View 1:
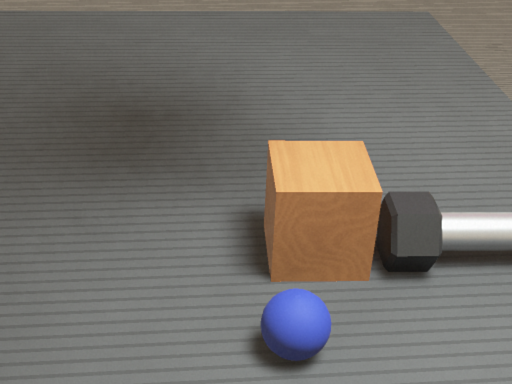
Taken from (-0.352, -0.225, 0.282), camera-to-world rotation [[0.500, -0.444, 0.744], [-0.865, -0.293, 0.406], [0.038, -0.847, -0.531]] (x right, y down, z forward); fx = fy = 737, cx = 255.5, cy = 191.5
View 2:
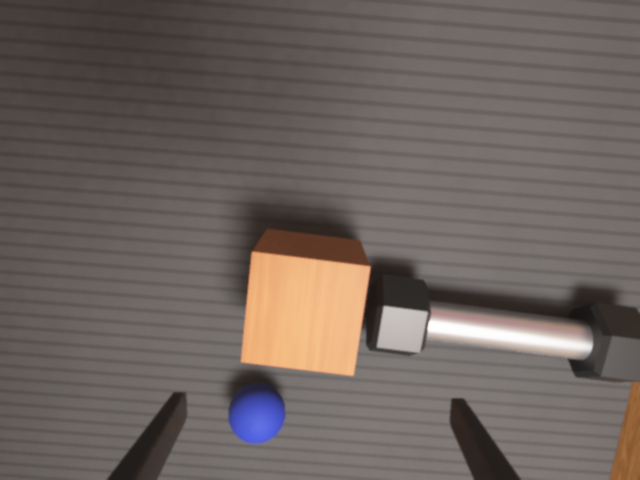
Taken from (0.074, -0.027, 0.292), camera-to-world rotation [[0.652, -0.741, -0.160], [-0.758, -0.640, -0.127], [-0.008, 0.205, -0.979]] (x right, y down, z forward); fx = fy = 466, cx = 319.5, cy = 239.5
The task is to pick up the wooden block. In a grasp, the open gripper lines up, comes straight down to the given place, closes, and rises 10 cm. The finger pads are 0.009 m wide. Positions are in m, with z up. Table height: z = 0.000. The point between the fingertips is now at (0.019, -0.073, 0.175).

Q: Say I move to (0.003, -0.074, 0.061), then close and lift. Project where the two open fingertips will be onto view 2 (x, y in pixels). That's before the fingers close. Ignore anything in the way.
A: (234, 306) and (373, 309)

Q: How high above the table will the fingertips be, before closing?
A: 0.061 m

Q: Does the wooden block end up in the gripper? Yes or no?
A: Yes

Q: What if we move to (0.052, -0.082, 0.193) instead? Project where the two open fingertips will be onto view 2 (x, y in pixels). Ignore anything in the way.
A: (284, 372) and (600, 379)

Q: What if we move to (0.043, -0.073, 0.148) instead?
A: (257, 306) and (481, 310)

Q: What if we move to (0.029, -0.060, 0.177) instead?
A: (169, 354) and (443, 360)

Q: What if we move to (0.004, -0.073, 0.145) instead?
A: (185, 386) and (397, 390)

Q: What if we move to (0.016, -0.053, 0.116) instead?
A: (186, 296) and (370, 300)

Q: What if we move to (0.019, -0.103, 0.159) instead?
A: (277, 433) and (506, 438)

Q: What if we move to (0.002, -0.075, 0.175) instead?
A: (157, 449) and (414, 455)

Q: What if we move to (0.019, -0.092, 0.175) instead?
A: (240, 444) and (498, 450)
